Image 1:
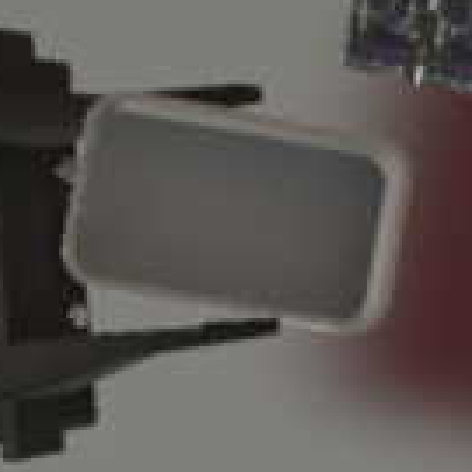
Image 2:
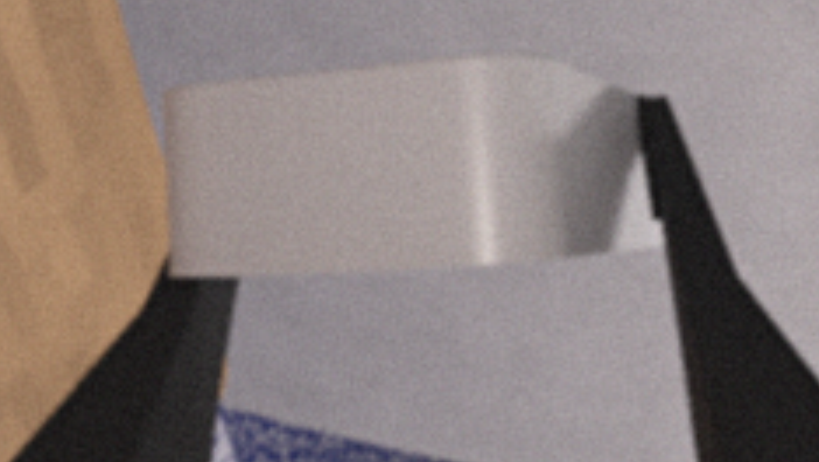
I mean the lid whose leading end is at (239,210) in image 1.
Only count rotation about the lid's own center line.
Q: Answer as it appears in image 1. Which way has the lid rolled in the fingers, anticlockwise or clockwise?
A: Clockwise

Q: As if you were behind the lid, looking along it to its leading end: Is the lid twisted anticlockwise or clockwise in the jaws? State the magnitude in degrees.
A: Anticlockwise, 14 degrees

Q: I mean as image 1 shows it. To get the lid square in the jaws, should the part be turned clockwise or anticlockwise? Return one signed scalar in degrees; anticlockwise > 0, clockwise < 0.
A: 14
